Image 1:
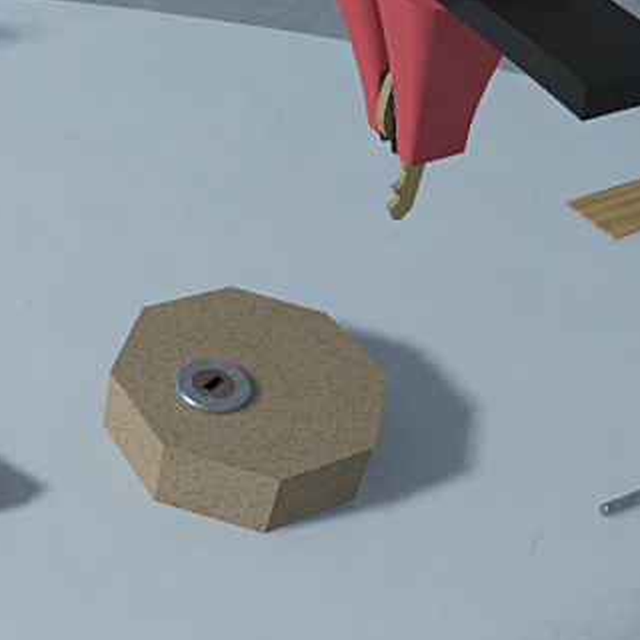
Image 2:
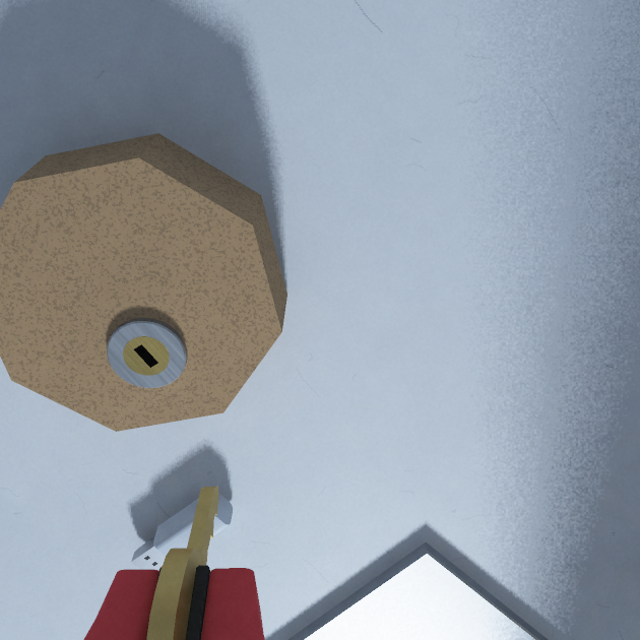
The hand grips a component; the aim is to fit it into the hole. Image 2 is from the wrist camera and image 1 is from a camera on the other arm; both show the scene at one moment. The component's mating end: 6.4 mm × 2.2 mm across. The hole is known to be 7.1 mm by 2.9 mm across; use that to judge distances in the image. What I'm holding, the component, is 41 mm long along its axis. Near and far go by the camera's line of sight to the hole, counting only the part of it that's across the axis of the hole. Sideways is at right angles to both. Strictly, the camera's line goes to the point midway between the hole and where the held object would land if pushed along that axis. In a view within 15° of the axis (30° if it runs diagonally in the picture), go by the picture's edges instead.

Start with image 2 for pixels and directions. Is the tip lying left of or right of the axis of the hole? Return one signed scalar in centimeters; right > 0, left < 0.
2.2
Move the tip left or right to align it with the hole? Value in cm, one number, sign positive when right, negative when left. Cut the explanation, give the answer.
-2.2
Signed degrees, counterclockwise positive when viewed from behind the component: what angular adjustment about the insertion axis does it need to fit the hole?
+33
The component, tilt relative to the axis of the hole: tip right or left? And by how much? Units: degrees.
0 degrees
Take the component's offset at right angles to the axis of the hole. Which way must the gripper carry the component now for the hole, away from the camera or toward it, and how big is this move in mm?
Away from the camera, 30 mm.
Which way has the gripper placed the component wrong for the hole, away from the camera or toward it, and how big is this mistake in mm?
Toward the camera, 30 mm.
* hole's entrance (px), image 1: [213, 383]
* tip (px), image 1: [394, 216]
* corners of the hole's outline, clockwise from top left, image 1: [202, 386], [216, 375], [224, 380], [210, 392]
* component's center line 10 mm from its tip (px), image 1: [405, 179]
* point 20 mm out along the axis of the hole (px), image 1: [225, 328]
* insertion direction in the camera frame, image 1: [-0.10, 0.75, 0.65]
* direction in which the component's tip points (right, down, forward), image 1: [-0.11, 0.75, 0.66]
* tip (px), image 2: [212, 490]
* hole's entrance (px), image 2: [146, 356]
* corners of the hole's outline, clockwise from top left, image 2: [133, 349], [141, 344], [158, 362], [150, 367]
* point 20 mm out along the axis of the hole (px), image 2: [127, 399]
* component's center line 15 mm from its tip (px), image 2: [197, 558]
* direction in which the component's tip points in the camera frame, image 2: [-0.02, -0.42, 0.91]
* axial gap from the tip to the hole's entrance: 7.5 cm
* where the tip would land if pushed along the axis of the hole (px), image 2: [257, 289]
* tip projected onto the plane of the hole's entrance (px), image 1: [322, 452]
